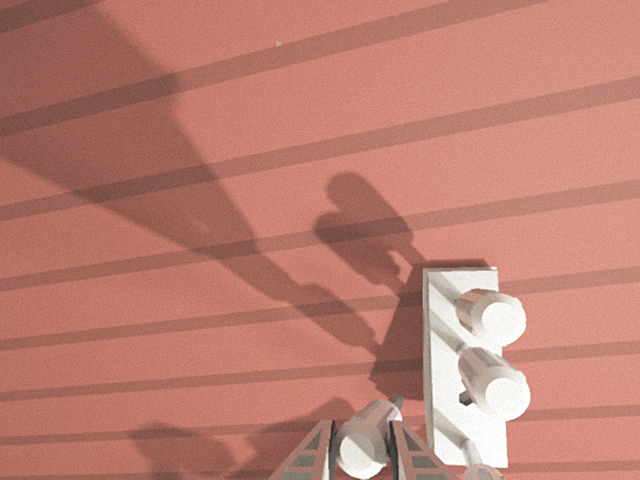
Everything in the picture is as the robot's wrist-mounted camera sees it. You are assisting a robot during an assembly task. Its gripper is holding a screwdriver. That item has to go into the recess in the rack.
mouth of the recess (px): (465, 398)
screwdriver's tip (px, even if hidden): (396, 400)
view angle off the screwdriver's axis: 12°
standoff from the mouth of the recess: 2 mm
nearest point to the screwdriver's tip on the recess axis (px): (466, 399)
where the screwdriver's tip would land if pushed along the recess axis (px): (396, 399)
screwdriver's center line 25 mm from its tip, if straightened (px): (396, 416)

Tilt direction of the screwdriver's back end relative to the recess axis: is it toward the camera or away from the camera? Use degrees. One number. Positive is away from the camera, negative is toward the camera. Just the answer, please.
-8

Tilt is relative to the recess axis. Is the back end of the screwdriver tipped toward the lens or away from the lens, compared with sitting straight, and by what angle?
Toward the lens, 8°

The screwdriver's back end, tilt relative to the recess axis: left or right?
left

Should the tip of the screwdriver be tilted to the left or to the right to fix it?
The tip should be tilted to the left.

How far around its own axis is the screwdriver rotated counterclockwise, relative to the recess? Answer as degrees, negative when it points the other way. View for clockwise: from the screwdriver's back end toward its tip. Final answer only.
0
